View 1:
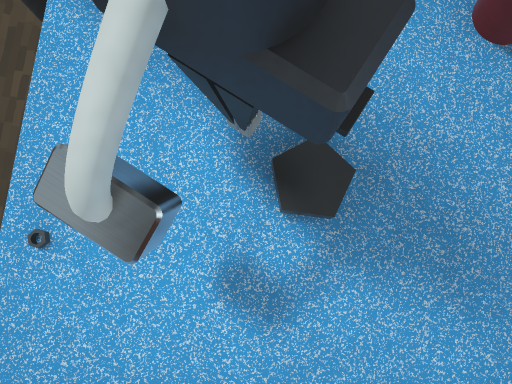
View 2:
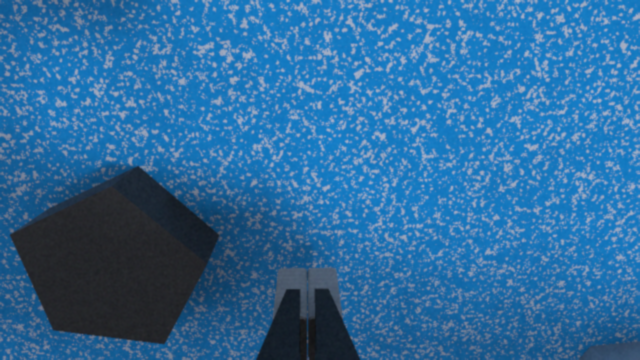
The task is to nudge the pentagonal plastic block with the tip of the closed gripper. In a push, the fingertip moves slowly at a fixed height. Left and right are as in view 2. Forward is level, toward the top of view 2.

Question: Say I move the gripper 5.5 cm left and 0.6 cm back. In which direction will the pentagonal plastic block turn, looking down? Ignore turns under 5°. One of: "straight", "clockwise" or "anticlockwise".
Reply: clockwise
